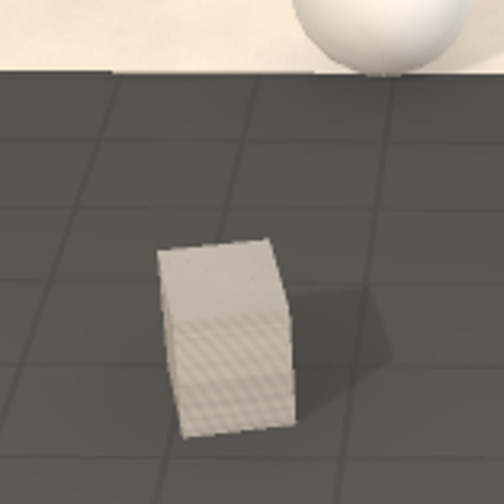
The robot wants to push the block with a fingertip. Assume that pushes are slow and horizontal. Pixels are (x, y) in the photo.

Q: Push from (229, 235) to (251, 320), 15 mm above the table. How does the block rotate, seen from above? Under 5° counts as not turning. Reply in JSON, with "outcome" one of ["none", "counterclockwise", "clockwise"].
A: {"outcome": "clockwise"}
